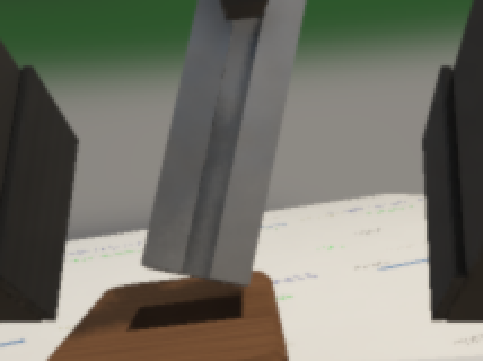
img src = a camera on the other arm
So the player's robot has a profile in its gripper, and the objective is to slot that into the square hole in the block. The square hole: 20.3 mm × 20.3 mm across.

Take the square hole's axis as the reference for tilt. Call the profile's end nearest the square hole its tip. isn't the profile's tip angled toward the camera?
yes

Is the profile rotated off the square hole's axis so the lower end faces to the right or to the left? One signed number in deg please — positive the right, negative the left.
-18.1

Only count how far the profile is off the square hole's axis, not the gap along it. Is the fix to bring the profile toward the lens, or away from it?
Toward the lens, 6.0 mm.
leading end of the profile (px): (195, 276)
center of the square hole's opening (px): (188, 312)
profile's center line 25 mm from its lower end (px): (221, 152)
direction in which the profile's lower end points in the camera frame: [-0.18, 0.97, -0.14]
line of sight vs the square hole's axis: 78.1°
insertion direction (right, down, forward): [0.10, 0.99, 0.10]
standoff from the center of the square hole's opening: 5.4 mm
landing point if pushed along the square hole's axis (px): (198, 304)
